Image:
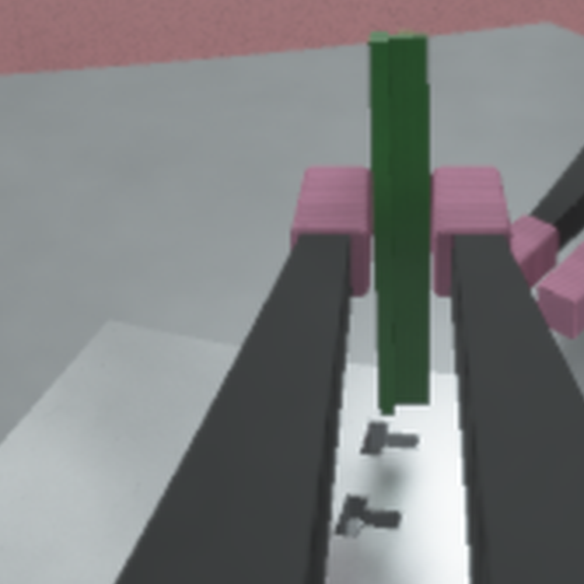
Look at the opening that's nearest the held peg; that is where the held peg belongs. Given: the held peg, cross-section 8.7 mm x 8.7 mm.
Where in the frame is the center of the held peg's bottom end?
(404, 400)
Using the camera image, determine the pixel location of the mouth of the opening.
(391, 439)
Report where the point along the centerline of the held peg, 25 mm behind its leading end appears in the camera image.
(403, 278)
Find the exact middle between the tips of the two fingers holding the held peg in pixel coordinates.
(402, 199)
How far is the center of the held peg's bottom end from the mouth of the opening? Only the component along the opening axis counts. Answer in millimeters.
9 mm
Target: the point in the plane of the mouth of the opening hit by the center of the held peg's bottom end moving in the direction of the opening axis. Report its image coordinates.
(403, 437)
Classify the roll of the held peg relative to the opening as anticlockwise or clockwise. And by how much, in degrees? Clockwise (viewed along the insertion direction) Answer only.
anticlockwise, 9°
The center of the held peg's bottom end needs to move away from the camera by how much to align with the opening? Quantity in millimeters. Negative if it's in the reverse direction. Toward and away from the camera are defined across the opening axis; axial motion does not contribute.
0
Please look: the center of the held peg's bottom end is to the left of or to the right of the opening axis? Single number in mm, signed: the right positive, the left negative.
+2
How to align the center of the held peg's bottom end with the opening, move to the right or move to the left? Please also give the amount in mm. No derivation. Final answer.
left, 2 mm
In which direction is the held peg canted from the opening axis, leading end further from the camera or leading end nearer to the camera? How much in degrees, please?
nearer, 5°
